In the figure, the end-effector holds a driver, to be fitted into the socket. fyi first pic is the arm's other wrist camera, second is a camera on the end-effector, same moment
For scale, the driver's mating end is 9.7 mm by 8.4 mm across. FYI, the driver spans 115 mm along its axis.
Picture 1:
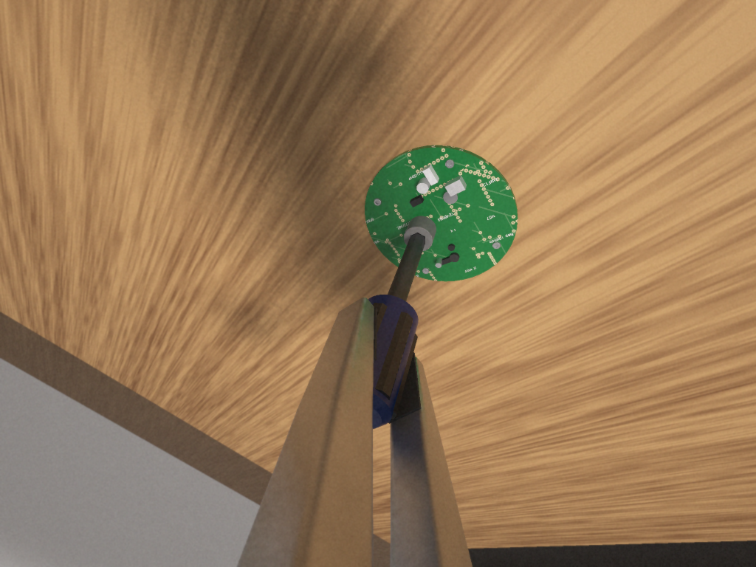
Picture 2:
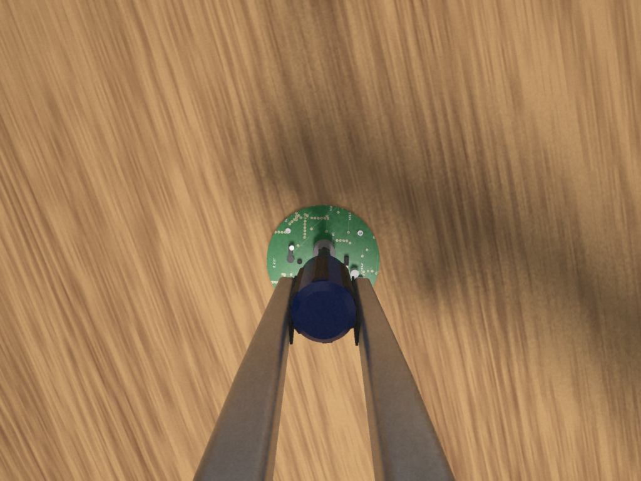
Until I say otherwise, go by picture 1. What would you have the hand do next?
It's lined up and straight, so guide it straight in.
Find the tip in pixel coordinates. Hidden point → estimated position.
(417, 239)
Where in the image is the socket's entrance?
(417, 239)
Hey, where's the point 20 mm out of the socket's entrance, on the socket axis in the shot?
(410, 260)
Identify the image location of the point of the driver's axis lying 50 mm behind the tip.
(397, 296)
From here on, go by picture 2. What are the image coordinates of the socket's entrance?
(324, 253)
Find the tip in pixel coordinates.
(324, 253)
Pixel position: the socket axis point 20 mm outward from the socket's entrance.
(324, 259)
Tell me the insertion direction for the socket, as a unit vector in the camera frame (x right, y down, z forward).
[0.01, -0.17, 0.99]
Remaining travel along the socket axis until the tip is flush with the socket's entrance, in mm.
0.2 mm
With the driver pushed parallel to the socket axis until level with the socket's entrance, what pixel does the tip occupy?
(324, 253)
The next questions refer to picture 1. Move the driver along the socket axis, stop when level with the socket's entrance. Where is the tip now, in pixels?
(417, 239)
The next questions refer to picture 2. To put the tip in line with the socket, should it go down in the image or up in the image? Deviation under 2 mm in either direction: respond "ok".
ok
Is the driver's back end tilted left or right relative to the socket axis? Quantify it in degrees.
0°
